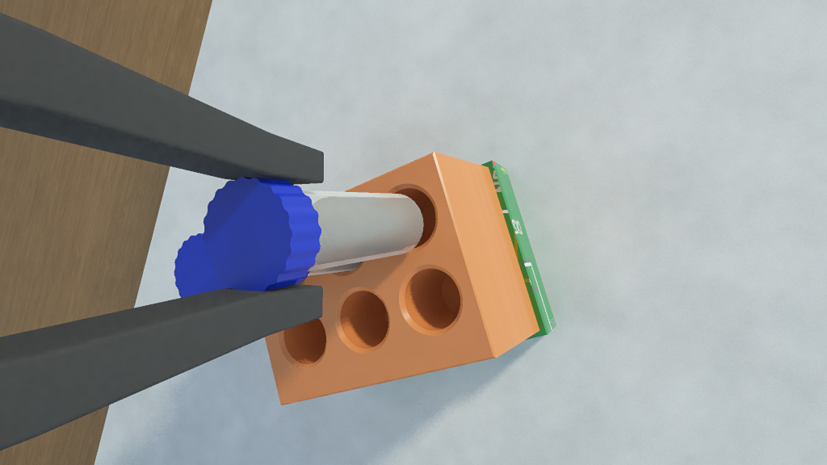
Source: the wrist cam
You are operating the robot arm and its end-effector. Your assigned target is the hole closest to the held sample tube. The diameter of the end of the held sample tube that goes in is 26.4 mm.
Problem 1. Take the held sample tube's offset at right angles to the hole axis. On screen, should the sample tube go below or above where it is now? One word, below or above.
above

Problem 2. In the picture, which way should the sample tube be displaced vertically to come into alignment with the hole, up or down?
Up

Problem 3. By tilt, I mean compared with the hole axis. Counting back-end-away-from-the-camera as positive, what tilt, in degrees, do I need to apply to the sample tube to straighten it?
2 degrees

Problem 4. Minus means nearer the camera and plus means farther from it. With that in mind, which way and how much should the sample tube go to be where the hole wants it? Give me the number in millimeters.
-2.5 mm

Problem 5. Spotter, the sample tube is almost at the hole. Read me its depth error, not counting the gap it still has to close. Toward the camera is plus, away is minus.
-2.5 mm

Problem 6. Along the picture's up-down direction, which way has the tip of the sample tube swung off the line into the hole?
Upward

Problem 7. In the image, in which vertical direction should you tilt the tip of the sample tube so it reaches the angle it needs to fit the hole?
Down
